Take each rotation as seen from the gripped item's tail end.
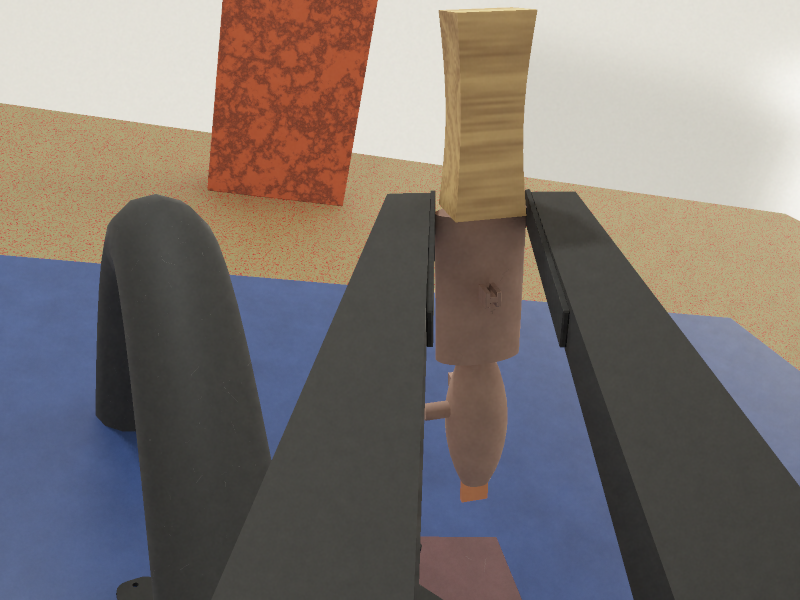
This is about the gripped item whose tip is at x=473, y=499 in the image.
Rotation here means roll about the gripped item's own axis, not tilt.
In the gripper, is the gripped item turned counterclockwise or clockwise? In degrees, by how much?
Counterclockwise, 15°
